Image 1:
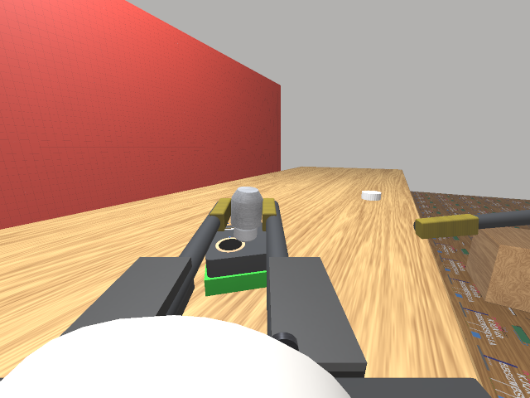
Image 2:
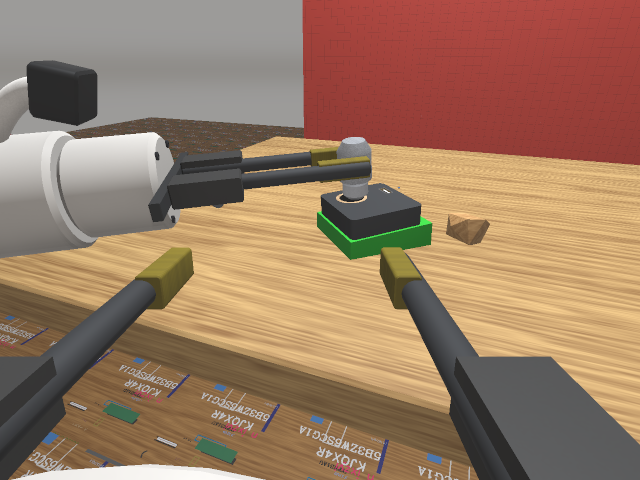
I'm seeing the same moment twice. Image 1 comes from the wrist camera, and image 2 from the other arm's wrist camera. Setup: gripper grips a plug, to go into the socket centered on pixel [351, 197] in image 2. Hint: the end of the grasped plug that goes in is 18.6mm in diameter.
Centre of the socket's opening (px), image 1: (230, 244)
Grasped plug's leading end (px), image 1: (245, 238)
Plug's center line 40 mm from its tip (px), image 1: (247, 191)
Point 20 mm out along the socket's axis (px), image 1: (229, 221)
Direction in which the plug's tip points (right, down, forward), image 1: [-0.08, 0.94, 0.33]
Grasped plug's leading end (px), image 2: (355, 195)
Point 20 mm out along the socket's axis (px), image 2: (350, 172)
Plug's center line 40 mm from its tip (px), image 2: (353, 142)
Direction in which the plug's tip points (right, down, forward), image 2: [0.08, 0.84, 0.54]
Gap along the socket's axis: 5.6 mm
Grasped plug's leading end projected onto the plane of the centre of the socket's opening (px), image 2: (355, 202)
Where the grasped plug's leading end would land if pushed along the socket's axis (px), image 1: (245, 244)

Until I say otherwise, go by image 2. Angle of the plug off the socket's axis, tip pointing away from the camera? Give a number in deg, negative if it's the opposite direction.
5

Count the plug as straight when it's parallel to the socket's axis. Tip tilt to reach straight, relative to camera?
5° toward the camera.

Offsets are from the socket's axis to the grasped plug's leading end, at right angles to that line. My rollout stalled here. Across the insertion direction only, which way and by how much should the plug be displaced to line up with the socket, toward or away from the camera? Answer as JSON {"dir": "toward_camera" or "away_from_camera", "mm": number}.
{"dir": "away_from_camera", "mm": 11.7}

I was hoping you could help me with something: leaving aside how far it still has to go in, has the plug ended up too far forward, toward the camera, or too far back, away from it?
forward

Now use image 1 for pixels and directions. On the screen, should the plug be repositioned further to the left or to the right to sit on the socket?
It should be repositioned further to the left.

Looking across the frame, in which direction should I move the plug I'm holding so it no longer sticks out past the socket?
To the left.
